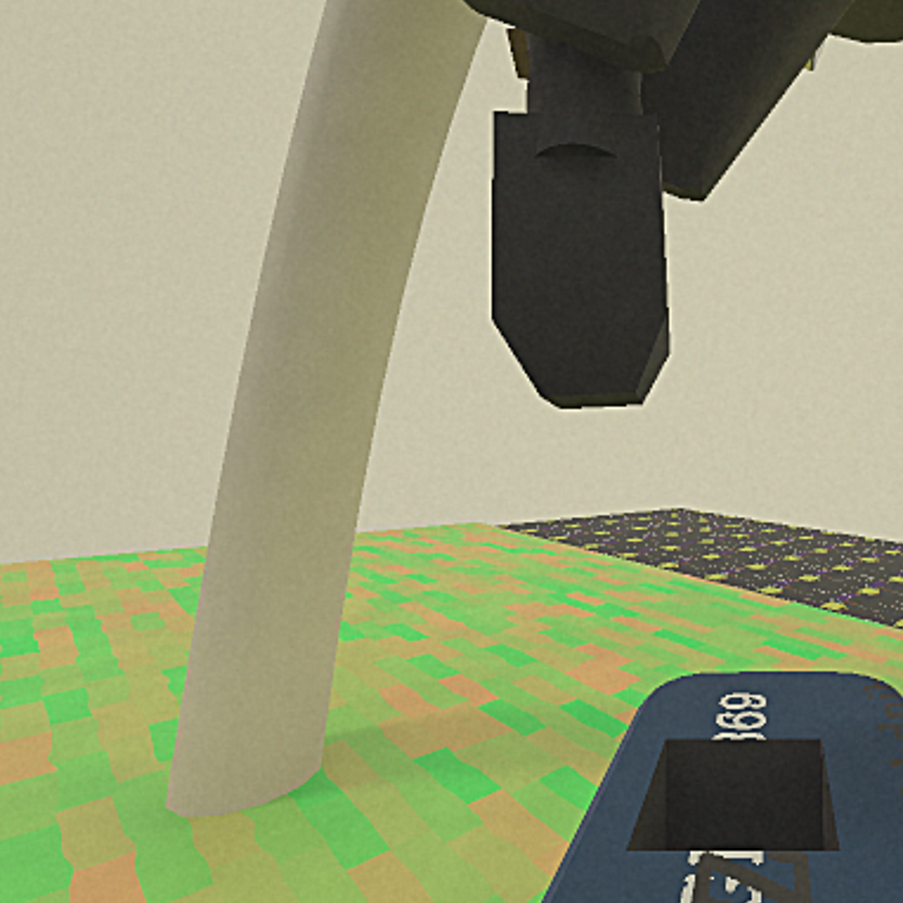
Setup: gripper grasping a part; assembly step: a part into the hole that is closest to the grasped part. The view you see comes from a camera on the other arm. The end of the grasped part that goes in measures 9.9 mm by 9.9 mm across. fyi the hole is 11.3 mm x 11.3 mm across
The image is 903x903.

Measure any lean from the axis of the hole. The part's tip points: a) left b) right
b

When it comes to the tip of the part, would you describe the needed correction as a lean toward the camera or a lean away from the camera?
Away

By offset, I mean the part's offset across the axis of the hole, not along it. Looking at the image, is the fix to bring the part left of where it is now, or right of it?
The fix is to bring it right.

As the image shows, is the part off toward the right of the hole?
No
